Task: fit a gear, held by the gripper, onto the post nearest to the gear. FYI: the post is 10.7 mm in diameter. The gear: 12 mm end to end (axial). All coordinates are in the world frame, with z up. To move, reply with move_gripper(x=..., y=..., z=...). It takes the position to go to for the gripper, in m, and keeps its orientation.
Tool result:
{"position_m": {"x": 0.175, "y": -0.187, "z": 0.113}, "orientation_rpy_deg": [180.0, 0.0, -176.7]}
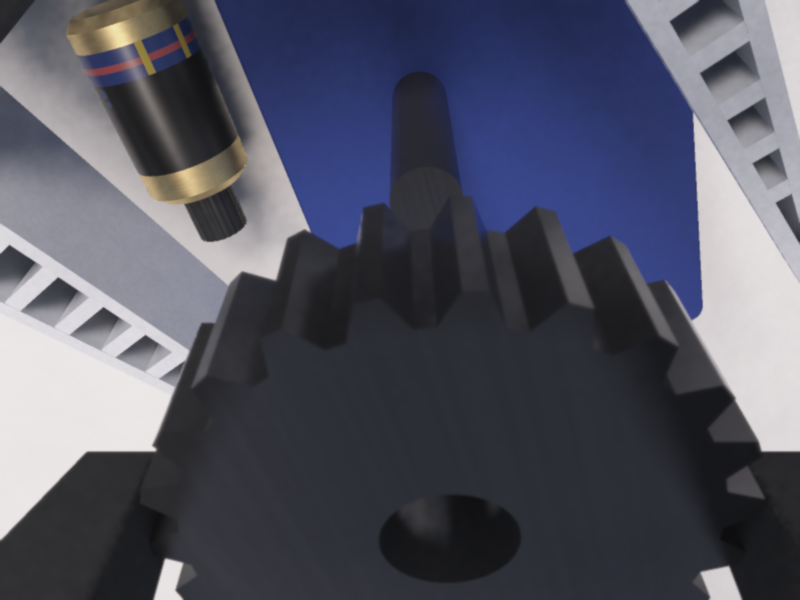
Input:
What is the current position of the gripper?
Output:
{"x": 0.175, "y": -0.187, "z": 0.113}

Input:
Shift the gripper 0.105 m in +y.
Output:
move_gripper(x=0.175, y=-0.082, z=0.113)
